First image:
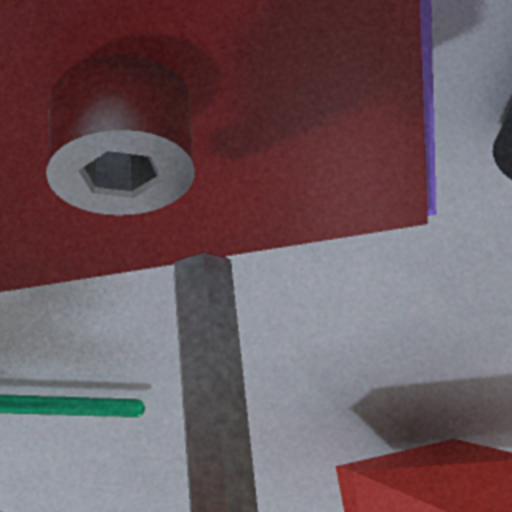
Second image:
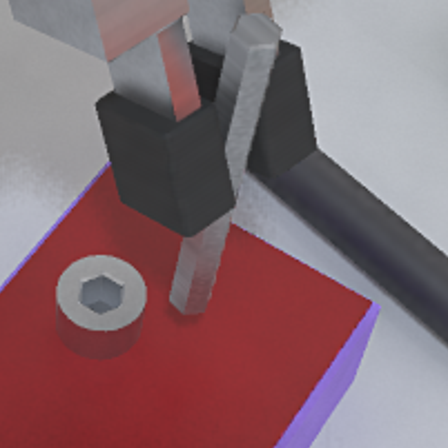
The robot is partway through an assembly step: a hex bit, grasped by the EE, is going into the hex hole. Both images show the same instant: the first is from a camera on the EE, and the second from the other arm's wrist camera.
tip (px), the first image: (201, 264)
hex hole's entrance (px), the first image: (120, 175)
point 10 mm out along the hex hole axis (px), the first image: (121, 257)
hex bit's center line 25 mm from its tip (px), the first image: (221, 483)
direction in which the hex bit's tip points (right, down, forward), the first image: [-0.05, -0.85, 0.52]
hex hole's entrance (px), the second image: (101, 292)
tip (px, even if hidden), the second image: (189, 299)
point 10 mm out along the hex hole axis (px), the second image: (104, 261)
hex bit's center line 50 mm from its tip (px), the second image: (234, 119)
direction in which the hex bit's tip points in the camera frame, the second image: [-0.08, 0.58, 0.81]
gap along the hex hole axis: 4.2 mm
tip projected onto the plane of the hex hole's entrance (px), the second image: (187, 312)
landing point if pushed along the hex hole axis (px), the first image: (199, 233)
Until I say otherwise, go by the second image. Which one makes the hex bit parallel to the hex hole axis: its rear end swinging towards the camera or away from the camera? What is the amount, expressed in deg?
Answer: 0 degrees
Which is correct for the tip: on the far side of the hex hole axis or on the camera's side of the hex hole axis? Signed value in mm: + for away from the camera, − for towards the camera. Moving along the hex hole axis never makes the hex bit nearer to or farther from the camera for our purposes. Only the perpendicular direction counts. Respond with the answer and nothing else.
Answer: -1.5
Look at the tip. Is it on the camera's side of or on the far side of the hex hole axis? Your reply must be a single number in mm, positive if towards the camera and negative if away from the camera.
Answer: 1.5
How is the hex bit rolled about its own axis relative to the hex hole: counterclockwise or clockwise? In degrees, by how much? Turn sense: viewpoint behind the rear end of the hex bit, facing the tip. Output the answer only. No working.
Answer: clockwise, 15 degrees
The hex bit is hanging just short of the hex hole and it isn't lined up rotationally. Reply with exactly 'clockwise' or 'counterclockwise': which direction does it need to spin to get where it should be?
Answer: counterclockwise
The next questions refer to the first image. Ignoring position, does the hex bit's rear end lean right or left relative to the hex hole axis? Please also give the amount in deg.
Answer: right, 1 degree
